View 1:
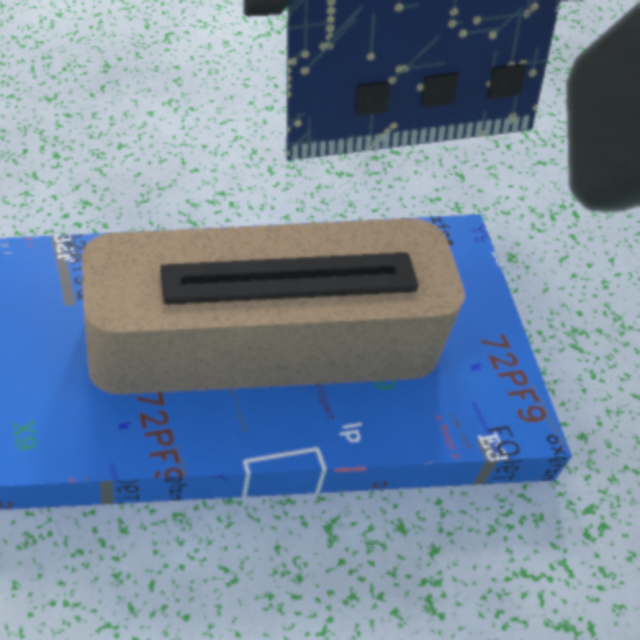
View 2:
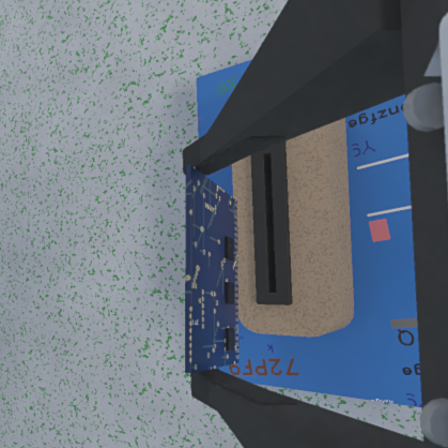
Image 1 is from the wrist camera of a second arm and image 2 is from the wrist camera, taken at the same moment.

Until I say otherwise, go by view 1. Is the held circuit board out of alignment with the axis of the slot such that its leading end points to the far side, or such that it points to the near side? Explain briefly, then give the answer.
If it were straight, the held circuit board would be seen about 51° from end-on
It's seen about 57° from end-on
Its tail end leans 57 - 51 = 6° to the far side, so its leading end points to the near side
Answer: Near side
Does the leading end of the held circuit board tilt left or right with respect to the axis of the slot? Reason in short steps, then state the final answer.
Leading end at (407, 144)
30 mm back along its center line: (422, 14)
If it were straight, that would be at (442, 25)
The difference has a component of 21.7 px left
At about 5.2 px/mm, that's 21.7 / 5.2 = 4.2 mm
Its tail end leans asin(4.2 / 30) = 8° that way, so its leading end points right
Answer: Right
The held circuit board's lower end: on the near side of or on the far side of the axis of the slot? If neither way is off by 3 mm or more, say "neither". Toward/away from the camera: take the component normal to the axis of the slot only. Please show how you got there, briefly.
View 1: leading end at (407, 144), slot at (288, 274)
View 2: leading end at (235, 280), slot at (269, 222)
Let g be the gap along the axis, d the offset away from view 1's camera, and s the offset to the right in view 1
s ≈ 19.9 mm
In view 1 it looks 32.7 mm out along the axis: 0.67 g + 0.74 d - 0.04 s = 32.7
In view 2 it looks 5.4 mm out along the axis: 0.32 g - 0.94 d + 0.07 s = 5.4
Solving: g = 39.8 mm, d = 9.3 mm
Answer: Far side
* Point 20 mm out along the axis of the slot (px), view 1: (298, 218)
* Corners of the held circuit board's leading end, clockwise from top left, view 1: (289, 157), (526, 127), (529, 131), (290, 161)
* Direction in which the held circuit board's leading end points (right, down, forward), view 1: [0.12, 0.69, 0.72]
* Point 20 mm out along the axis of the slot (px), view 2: (249, 219)
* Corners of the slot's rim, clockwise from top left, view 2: (263, 154), (270, 152), (275, 292), (268, 292)
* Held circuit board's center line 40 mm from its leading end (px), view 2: (198, 269)
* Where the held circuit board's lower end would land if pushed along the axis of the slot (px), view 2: (277, 278)
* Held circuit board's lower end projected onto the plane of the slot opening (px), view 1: (372, 264)
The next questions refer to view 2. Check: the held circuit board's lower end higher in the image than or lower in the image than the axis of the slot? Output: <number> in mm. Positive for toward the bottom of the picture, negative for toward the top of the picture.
21.6
